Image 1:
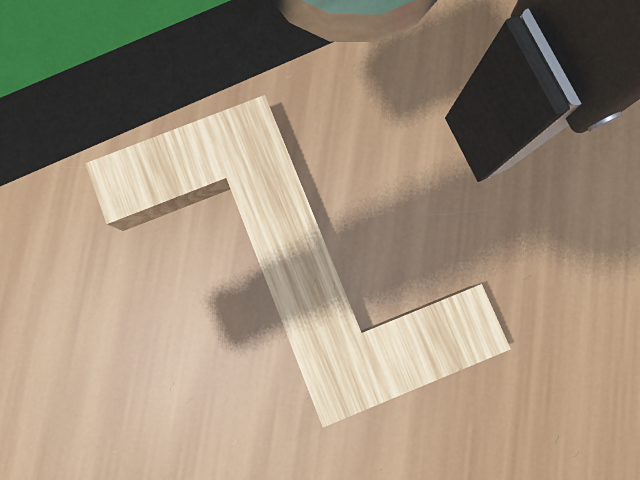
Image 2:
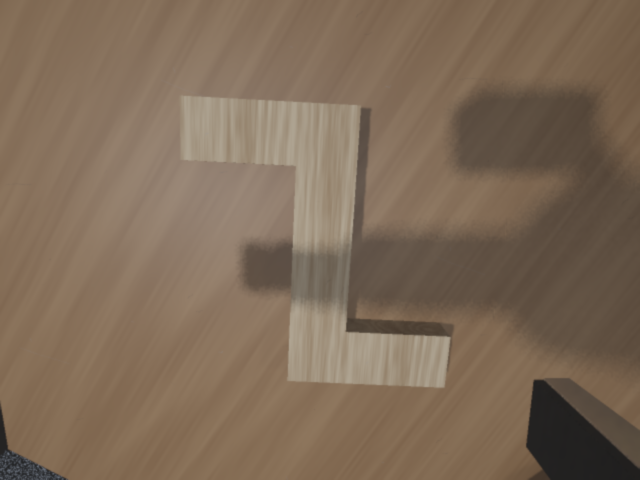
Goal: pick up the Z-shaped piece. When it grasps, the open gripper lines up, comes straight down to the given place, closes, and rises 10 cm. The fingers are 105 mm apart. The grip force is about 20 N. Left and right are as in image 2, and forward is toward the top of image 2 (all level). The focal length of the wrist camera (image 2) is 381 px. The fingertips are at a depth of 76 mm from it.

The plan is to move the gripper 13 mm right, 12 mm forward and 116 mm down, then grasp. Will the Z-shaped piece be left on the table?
No

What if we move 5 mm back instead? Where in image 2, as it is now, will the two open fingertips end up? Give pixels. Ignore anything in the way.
(10, 434) and (527, 433)

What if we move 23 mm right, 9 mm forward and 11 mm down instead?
(139, 349) and (607, 348)

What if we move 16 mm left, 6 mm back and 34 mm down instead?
(47, 358) and (408, 358)

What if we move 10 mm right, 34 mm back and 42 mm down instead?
(154, 425) and (477, 424)
